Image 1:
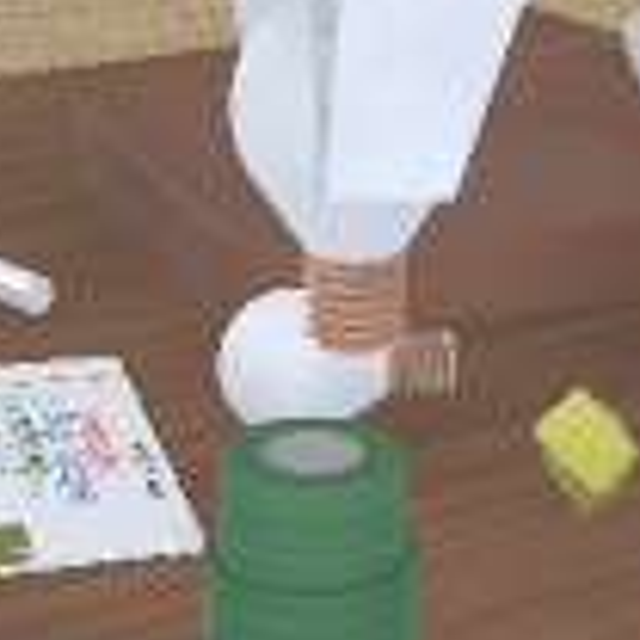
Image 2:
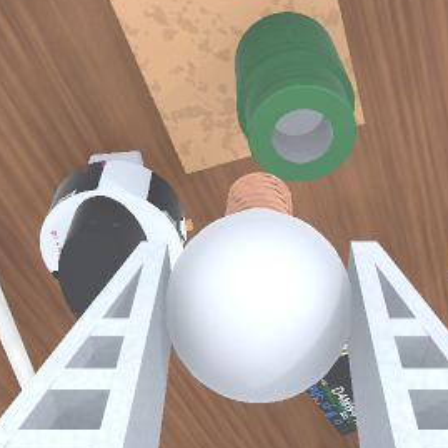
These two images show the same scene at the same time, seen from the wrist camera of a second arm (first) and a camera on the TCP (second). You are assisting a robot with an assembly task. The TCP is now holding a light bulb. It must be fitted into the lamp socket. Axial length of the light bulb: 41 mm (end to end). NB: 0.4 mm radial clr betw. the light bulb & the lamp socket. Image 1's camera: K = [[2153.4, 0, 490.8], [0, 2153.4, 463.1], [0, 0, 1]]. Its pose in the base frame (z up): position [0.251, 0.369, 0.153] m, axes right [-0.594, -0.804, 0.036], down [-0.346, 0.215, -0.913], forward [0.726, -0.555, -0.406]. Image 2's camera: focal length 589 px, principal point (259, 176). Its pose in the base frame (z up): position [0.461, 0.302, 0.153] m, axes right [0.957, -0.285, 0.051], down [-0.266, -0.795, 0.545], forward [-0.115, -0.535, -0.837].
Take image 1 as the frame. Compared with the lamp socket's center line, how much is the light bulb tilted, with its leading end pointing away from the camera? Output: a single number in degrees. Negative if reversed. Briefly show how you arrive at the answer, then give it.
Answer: If it were straight, the light bulb would be seen about 69° from end-on
It's seen about 66° from end-on
Its back end leans 69 - 66 = 3° nearer to the camera, so its leading end points further from the camera
So: +3
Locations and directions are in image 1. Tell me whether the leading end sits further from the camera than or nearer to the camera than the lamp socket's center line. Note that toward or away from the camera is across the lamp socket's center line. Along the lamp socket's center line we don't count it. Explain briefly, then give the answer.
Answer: Image 1: leading end at (355, 336), lamp socket at (311, 451)
Image 2: leading end at (259, 198), lamp socket at (302, 136)
Let g be the gap along the axis, d the offset away from image 1's camera, and s the offset to the right in image 1
s ≈ 5.1 mm
In image 1 it looks 13.3 mm out along the axis: 0.92 g + 0.4 d = 13.3
In image 2 it looks -10.3 mm across the axis (right is positive): 0.87 d - 0.5 s = -10.3
Solving: g = 18.3 mm, d = -8.9 mm
So: Nearer
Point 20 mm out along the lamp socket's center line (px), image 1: (312, 298)
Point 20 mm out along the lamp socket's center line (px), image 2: (314, 190)
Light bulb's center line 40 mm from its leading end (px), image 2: (258, 372)
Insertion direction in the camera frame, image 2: [-0.05, -0.54, 0.84]
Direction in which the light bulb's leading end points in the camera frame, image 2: [0.00, -0.52, 0.86]
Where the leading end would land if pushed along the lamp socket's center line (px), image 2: (254, 147)
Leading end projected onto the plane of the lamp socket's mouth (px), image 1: (353, 482)
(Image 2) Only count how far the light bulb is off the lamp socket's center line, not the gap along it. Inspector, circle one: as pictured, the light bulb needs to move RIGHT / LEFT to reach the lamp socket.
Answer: Right
